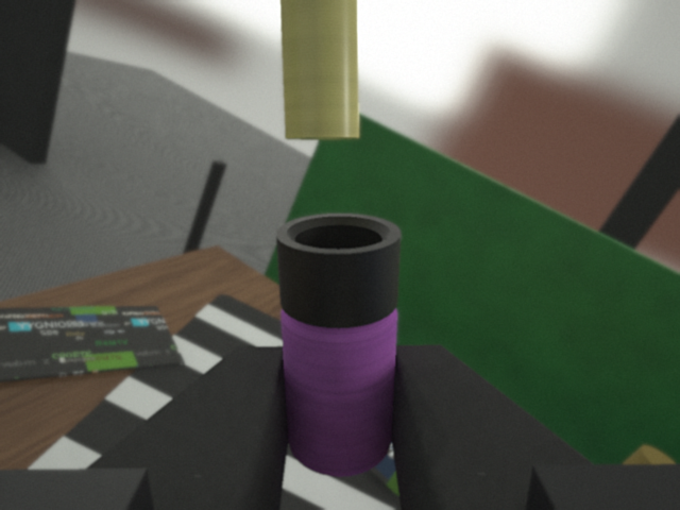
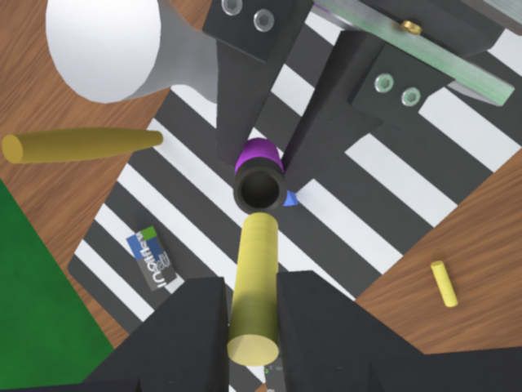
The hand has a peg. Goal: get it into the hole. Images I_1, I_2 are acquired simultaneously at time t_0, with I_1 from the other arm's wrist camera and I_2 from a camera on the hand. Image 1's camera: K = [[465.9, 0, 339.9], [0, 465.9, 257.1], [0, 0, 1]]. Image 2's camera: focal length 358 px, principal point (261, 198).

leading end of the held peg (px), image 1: (322, 138)
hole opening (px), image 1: (338, 231)
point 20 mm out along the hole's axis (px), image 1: (337, 44)
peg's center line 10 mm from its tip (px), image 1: (320, 48)
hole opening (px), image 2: (260, 192)
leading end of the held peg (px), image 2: (260, 227)
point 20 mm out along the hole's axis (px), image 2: (262, 228)
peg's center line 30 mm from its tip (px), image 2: (253, 330)
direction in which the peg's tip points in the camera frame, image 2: [0.04, -0.54, 0.84]
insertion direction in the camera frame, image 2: [-0.02, -0.40, 0.91]
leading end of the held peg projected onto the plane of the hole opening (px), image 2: (259, 209)
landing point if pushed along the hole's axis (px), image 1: (323, 219)
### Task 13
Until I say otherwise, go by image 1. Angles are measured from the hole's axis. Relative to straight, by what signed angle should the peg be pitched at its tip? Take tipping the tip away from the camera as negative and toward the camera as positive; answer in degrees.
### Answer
-10°
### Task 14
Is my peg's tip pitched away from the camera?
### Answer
No.
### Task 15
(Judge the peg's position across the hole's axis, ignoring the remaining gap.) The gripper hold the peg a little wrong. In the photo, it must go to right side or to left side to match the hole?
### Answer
Right side
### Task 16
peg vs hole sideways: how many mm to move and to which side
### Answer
1.8 mm, right
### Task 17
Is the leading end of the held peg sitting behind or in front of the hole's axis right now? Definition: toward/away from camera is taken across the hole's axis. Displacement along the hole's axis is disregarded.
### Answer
behind
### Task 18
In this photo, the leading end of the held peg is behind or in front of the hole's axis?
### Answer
behind
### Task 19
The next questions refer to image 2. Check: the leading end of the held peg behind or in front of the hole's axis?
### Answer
behind
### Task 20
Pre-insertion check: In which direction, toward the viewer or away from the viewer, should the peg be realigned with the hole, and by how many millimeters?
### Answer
Toward the viewer, 5.0 mm
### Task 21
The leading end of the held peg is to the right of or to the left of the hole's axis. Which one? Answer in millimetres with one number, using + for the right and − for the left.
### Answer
-0.5
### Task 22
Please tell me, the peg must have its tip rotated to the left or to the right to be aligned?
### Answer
To the left.
